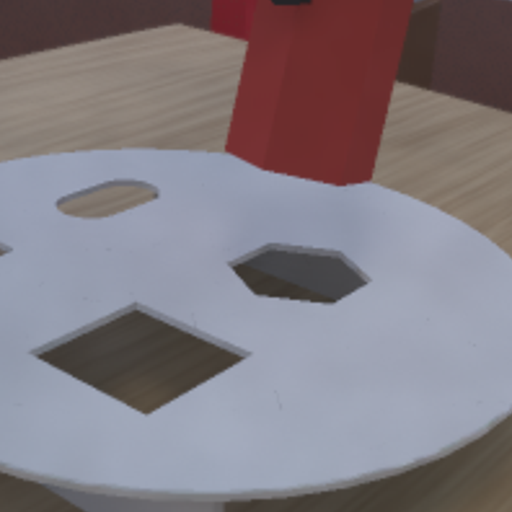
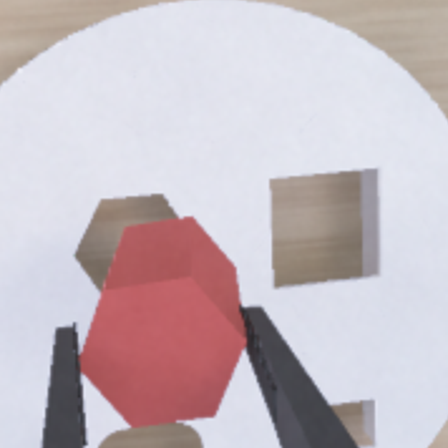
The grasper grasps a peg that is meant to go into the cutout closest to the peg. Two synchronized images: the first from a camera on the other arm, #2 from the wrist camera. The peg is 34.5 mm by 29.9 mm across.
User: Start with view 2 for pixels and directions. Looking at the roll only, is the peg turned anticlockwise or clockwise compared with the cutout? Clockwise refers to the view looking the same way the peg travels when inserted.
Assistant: Anticlockwise

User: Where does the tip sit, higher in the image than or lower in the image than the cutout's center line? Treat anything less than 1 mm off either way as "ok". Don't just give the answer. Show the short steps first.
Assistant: Tip at (168, 277), cutout at (135, 249)
Gap along the axis ≈ 28.0 mm
Pushed straight in, it lands at (150, 249)
Its miss has a component of 0.8 px toward the bottom of the picture
Scale that way ≈ 3.41 px/mm
Offset = 0.8 / 3.41 = 0.2 mm
=> ok

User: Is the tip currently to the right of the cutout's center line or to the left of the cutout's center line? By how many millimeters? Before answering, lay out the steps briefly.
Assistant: Tip at (168, 277), cutout at (135, 249)
Gap along the axis ≈ 28.0 mm
Pushed straight in, it lands at (150, 249)
Its miss has a component of 14.6 px to the right
Scale that way ≈ 3.48 px/mm
Offset = 14.6 / 3.48 = 4.2 mm
=> 4.2 mm right

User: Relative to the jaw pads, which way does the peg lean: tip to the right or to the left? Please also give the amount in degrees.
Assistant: 9° right

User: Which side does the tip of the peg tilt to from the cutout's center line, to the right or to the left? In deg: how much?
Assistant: 13° right

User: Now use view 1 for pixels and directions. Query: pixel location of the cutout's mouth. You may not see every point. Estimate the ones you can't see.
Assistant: (299, 271)

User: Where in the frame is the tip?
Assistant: (298, 166)

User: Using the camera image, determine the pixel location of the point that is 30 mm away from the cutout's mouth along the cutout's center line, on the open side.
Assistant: (311, 154)

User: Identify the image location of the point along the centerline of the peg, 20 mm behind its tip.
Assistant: (317, 81)

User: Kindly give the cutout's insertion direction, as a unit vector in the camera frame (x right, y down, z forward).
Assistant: [-0.09, 0.93, 0.35]

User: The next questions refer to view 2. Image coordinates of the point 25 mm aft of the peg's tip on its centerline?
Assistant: (165, 309)

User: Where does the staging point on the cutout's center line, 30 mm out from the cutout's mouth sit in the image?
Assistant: (154, 279)

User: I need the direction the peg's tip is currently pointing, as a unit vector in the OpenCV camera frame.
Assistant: [0.08, -0.25, 0.97]

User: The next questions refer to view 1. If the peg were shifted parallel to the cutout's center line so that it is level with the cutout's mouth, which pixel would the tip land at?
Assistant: (287, 276)

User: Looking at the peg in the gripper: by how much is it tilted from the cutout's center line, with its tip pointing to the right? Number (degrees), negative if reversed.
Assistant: -7

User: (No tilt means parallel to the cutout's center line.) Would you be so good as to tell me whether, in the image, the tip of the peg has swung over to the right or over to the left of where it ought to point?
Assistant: It has swung 7° over to the left.

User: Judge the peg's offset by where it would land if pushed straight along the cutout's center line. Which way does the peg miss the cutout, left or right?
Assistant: left
